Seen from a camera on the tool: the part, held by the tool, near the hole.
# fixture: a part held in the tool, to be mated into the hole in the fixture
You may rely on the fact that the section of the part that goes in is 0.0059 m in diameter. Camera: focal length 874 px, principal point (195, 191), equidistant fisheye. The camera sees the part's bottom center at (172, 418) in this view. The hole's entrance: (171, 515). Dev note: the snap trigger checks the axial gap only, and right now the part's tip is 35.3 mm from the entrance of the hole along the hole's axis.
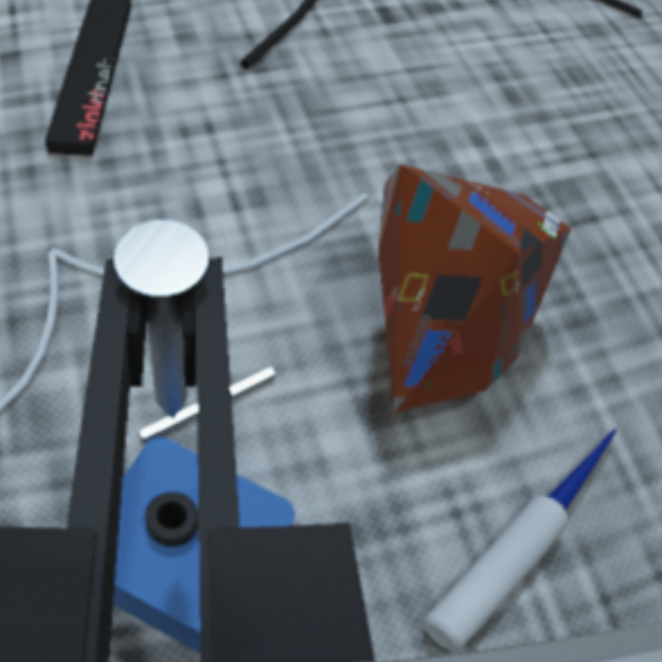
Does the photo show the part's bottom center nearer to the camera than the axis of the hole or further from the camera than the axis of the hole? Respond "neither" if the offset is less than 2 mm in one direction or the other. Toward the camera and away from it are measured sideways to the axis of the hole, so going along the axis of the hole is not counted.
further
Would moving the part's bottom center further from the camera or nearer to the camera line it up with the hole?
nearer
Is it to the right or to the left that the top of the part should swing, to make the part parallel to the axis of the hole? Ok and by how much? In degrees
0°
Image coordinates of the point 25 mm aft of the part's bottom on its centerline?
(167, 349)
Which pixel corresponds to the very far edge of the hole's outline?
(170, 501)
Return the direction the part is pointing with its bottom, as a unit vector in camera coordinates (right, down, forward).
[0.01, 0.66, 0.75]
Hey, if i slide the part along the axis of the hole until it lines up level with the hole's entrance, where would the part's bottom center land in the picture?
(178, 488)
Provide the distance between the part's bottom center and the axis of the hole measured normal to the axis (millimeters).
6.6
